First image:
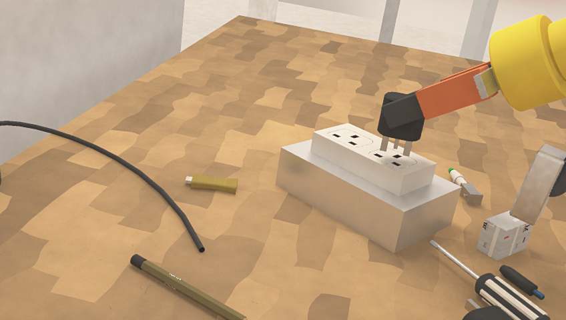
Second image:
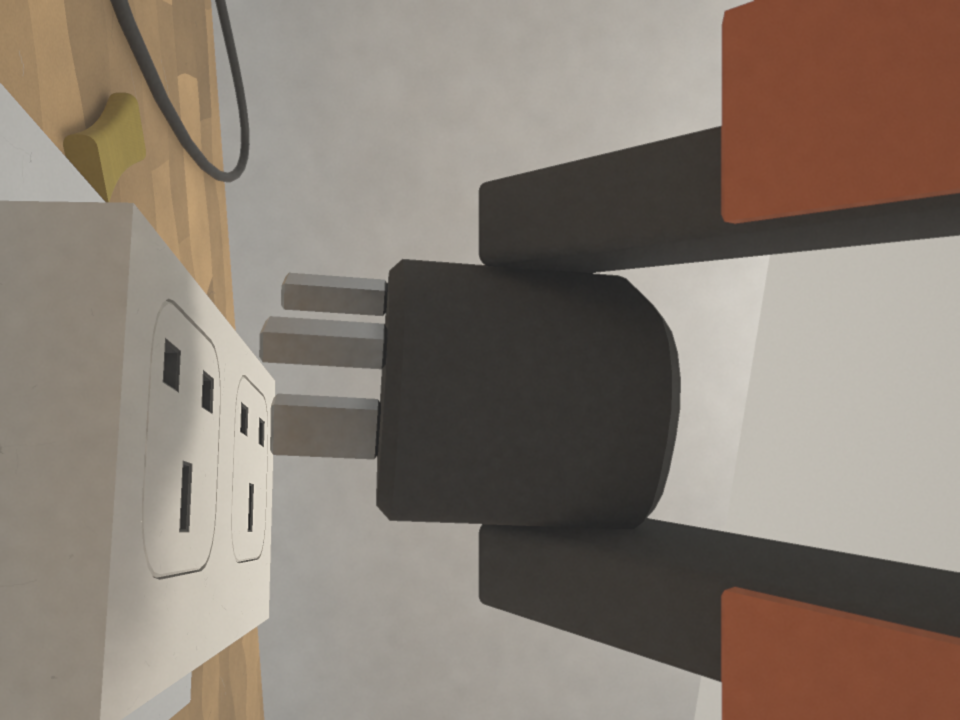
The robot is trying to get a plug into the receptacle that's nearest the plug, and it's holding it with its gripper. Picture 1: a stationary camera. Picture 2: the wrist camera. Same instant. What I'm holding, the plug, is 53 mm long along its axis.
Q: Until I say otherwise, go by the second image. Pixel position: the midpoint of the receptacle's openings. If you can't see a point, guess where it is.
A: (188, 444)
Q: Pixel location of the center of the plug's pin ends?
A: (272, 376)
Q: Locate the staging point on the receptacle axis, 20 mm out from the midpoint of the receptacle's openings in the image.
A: (327, 443)
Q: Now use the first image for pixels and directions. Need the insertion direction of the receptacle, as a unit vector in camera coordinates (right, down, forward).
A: [-0.14, 0.90, 0.40]
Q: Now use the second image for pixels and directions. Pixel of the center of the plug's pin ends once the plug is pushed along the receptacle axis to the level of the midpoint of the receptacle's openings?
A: (181, 376)
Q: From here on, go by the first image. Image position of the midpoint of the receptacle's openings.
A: (392, 157)
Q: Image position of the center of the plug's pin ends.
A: (394, 150)
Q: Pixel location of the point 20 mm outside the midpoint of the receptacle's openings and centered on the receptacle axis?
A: (397, 139)
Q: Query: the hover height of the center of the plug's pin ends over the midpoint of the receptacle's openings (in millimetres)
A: 13
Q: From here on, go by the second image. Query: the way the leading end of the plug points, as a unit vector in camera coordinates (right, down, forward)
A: [-0.99, -0.06, -0.13]
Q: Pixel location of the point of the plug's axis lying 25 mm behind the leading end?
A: (447, 386)
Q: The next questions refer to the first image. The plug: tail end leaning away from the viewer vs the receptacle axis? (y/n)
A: yes
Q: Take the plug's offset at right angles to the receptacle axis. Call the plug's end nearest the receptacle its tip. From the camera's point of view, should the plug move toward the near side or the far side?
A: Toward the far side.
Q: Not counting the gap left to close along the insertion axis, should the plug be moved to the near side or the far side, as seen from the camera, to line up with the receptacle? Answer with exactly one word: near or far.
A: far
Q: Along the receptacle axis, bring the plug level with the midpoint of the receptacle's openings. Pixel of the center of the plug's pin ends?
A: (392, 161)
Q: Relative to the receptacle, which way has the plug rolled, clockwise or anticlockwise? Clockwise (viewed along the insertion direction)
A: anticlockwise
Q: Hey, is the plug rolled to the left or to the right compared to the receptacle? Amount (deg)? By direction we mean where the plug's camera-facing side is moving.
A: 32.2° right
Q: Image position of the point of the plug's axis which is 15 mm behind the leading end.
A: (398, 135)
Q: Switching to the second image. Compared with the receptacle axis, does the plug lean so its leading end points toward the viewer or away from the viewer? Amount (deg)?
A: 1.8° toward
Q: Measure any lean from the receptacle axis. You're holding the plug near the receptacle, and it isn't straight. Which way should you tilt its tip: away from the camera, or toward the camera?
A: away
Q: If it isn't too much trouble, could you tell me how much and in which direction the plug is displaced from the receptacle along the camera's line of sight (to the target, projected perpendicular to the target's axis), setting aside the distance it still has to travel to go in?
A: 5 mm toward the camera
